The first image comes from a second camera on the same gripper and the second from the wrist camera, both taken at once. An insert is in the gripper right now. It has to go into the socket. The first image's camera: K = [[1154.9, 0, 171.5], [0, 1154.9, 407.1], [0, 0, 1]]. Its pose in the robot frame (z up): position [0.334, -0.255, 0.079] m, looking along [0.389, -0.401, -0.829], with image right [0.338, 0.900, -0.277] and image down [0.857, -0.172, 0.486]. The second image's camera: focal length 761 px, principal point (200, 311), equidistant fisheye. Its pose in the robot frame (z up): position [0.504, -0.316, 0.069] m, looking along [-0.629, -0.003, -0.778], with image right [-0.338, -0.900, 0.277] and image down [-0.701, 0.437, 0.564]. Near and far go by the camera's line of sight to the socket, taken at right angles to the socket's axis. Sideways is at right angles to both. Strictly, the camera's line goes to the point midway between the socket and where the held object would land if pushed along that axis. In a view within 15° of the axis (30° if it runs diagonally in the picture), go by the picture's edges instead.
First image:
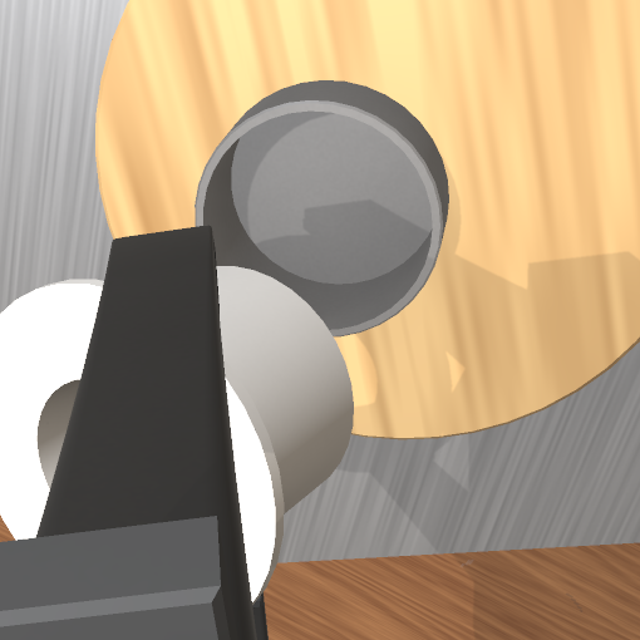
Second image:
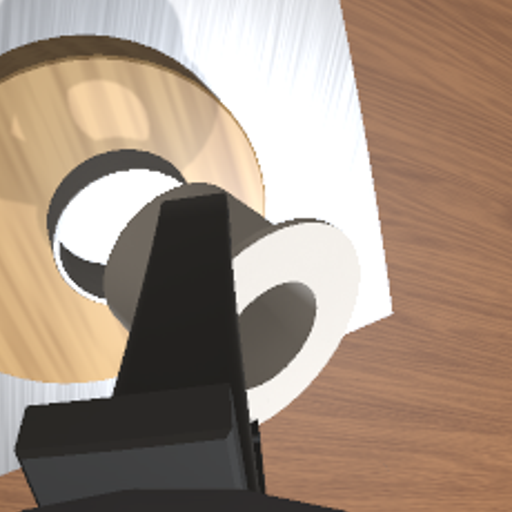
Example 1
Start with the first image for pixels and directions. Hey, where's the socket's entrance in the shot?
(314, 225)
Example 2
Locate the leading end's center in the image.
(242, 386)
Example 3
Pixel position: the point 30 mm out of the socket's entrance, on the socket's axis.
(280, 295)
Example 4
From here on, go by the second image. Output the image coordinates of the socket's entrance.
(130, 240)
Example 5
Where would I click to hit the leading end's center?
(176, 259)
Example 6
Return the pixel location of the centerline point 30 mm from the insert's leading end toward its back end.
(259, 329)
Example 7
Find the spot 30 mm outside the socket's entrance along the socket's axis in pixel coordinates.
(155, 300)
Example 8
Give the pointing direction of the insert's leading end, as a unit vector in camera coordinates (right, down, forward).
[-0.59, -0.52, 0.62]
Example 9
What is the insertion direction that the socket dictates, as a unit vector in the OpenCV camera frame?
[-0.28, -0.56, 0.78]
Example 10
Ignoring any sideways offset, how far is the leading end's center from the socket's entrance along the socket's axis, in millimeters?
34.7 mm
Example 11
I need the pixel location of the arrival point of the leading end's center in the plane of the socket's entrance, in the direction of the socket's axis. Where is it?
(144, 193)
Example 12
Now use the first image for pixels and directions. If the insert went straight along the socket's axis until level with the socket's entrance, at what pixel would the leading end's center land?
(286, 296)
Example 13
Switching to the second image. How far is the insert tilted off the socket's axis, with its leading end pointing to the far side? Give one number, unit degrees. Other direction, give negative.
-10
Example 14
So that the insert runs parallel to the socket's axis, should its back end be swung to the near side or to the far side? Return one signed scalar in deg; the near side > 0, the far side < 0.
10
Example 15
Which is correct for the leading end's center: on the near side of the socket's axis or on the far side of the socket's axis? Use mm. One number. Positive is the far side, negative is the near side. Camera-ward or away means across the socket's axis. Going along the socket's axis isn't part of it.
-11.9
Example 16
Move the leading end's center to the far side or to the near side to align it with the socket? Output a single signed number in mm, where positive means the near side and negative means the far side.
-11.9
